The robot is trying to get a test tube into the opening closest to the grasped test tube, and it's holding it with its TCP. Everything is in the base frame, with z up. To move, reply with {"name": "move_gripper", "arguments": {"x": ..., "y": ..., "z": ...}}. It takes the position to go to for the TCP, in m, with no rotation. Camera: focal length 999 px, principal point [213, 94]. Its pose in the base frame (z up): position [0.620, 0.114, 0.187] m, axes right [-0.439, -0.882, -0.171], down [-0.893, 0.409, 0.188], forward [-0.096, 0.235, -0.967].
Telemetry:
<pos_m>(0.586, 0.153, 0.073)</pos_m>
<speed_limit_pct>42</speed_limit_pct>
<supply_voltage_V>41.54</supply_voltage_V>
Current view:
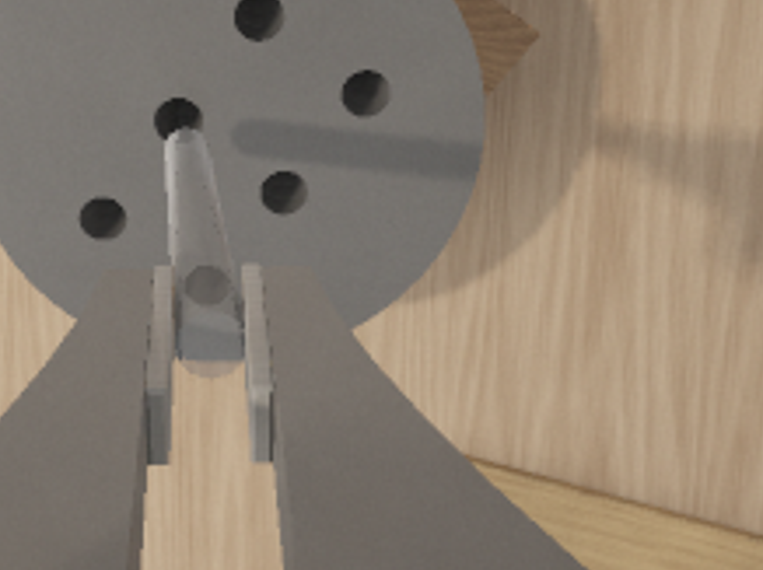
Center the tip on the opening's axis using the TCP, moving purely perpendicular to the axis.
{"name": "move_gripper", "arguments": {"x": 0.587, "y": 0.154, "z": 0.073}}
